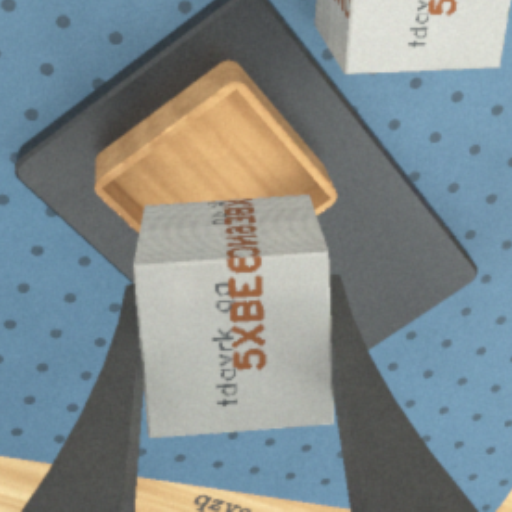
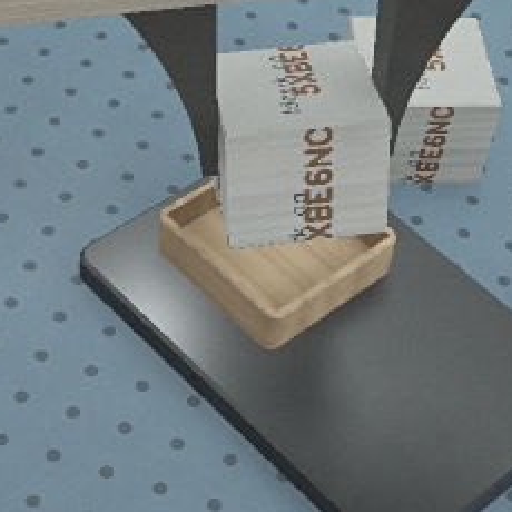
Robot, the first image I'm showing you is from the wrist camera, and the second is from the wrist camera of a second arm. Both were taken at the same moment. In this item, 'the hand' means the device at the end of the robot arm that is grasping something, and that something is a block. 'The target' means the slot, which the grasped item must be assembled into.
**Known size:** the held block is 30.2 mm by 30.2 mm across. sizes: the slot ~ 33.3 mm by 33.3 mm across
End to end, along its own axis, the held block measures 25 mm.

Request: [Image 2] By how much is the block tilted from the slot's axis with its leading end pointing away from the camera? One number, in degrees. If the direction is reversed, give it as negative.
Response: -11

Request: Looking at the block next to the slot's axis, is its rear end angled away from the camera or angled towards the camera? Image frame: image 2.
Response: Away

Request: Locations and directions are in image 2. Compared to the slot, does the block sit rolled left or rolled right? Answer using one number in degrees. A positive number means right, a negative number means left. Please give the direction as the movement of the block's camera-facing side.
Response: -35

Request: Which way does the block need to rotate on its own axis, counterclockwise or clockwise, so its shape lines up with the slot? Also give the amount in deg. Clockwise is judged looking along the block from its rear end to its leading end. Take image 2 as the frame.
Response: Counterclockwise, 35°

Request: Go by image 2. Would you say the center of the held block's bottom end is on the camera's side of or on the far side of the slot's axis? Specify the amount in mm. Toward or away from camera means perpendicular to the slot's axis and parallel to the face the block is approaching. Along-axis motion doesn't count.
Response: Camera's side, 7 mm

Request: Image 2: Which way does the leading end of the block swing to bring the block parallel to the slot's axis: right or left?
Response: Left

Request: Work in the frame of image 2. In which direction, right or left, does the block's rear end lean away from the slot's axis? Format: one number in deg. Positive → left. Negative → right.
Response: 9

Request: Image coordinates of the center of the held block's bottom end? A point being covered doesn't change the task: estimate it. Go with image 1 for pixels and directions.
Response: (231, 274)

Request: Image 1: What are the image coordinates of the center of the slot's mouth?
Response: (219, 193)

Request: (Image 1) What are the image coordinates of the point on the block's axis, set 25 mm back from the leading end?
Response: (236, 346)

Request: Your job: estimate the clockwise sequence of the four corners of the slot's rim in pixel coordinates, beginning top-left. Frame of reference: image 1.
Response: (101, 188), (236, 88), (331, 198), (204, 287)

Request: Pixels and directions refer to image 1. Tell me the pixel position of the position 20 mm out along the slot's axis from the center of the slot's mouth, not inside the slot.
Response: (233, 254)

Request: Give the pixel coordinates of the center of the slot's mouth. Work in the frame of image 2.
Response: (278, 224)

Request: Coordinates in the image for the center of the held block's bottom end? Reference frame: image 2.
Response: (294, 197)

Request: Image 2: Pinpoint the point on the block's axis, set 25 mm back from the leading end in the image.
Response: (293, 87)

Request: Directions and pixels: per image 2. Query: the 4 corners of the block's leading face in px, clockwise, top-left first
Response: (211, 165), (351, 150), (383, 232), (231, 249)

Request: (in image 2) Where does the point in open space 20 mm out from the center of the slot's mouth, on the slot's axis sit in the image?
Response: (290, 157)

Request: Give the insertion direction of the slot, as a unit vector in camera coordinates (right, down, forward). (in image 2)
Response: [-0.07, 0.65, 0.76]

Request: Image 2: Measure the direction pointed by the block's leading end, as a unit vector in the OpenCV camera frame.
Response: [0.05, 0.79, 0.61]

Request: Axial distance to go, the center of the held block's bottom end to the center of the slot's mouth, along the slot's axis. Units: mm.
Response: 16 mm

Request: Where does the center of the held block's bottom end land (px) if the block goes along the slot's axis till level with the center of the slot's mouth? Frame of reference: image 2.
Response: (284, 251)

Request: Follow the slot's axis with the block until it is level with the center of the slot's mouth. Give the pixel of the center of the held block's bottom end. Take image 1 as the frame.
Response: (221, 224)

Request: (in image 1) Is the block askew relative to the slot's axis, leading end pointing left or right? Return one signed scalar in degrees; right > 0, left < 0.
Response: 4

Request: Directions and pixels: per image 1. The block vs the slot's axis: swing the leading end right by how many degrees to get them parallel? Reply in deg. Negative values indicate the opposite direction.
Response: -4
